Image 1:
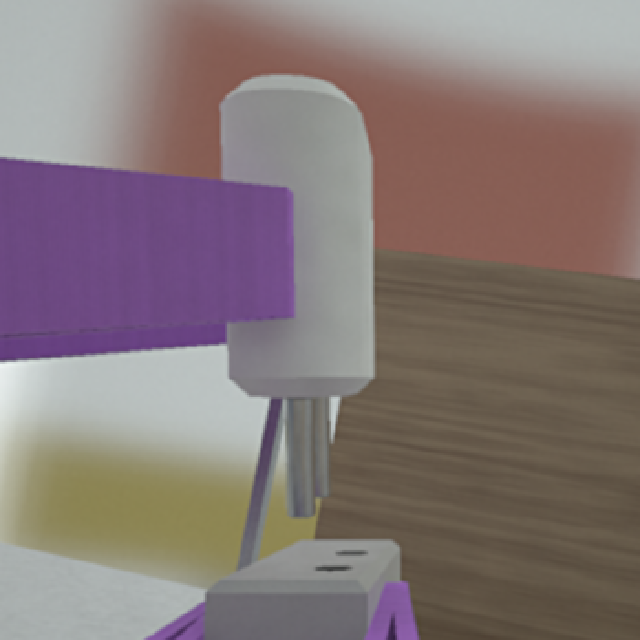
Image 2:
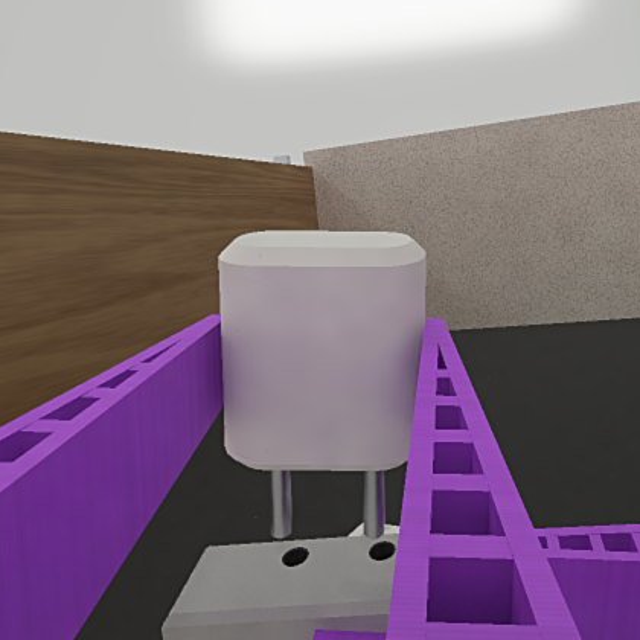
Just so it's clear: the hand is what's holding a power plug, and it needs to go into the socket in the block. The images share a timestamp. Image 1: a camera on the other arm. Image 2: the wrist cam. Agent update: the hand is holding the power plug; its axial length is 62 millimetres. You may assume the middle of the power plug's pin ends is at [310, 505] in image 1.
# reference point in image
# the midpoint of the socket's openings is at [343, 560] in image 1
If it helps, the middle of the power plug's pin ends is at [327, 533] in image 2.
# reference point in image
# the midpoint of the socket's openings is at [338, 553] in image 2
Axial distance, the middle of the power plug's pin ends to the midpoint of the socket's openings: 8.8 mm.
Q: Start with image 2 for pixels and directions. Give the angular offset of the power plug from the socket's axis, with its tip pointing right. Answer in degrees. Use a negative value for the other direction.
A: -6.4
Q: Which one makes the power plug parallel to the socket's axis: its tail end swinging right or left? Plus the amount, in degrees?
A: left, 6.4°
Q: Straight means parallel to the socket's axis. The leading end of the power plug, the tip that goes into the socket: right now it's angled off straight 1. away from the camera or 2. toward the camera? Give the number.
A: 1
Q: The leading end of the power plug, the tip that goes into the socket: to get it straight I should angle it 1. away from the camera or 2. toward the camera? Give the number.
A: 2
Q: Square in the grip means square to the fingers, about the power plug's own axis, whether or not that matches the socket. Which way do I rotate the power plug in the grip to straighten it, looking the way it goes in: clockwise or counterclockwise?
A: clockwise
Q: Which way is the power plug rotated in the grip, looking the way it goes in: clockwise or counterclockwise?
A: counterclockwise
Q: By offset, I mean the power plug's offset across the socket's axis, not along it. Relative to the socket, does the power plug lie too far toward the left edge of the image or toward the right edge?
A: It lies too far toward the left edge.
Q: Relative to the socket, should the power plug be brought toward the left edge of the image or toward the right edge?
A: It should be brought toward the right edge.
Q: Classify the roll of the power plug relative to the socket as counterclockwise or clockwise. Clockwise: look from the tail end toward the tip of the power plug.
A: counterclockwise
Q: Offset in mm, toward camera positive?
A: 5.1 mm
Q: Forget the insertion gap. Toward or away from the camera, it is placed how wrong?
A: Too much toward the camera
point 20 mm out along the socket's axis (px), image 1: [343, 437]
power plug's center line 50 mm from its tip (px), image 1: [305, 194]
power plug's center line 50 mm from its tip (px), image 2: [324, 297]
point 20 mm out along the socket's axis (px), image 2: [326, 467]
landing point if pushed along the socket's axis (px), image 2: [333, 572]
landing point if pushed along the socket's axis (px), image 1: [310, 560]
